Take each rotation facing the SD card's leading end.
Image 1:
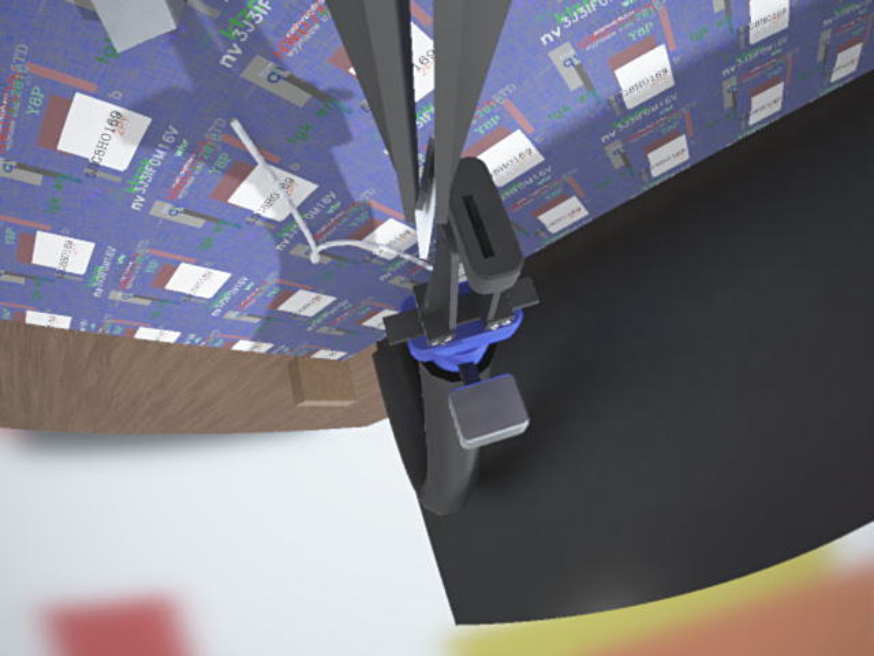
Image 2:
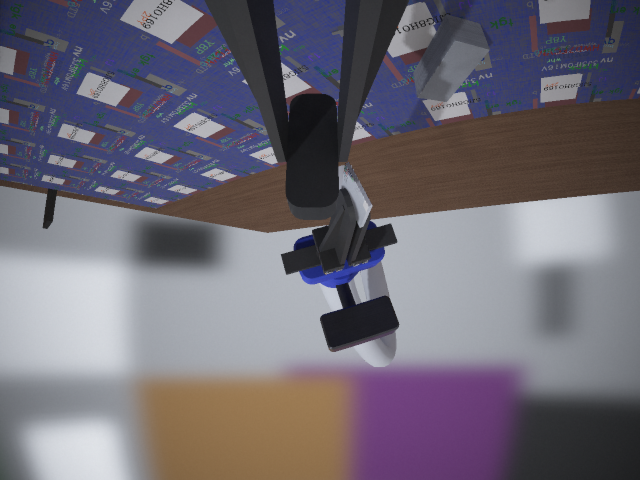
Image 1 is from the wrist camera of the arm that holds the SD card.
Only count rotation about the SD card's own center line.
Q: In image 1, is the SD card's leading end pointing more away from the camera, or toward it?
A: away
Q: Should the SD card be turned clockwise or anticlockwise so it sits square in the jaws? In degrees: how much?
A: clockwise, 8°
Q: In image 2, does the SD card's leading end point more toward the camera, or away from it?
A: toward
